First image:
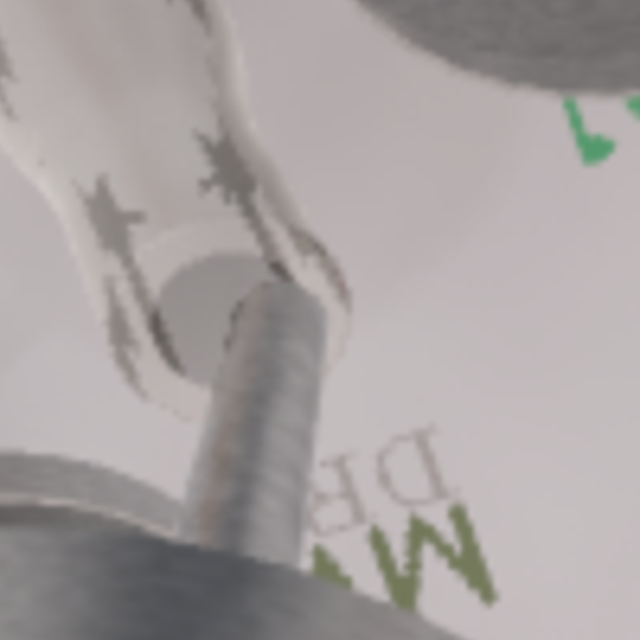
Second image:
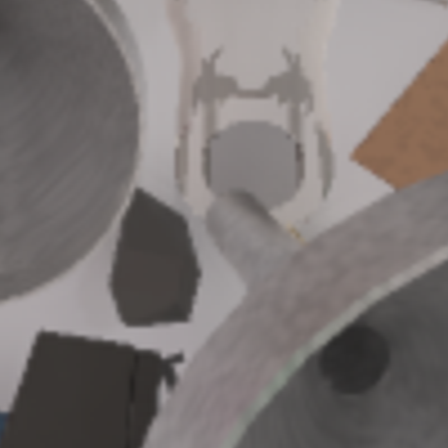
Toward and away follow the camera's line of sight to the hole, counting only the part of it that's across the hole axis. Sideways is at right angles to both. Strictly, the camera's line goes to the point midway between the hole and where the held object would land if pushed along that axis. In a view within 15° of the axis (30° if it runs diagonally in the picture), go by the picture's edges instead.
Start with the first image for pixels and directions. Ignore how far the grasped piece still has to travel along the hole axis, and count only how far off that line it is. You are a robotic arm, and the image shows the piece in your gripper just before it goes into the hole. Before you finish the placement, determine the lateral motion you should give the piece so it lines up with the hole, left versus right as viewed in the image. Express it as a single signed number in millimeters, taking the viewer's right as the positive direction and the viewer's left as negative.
-3.3 mm
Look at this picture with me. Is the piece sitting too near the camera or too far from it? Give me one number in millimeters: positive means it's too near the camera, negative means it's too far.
+1.8 mm
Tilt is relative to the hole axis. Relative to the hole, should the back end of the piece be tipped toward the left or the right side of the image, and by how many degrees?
Toward the right side, 17.7 degrees
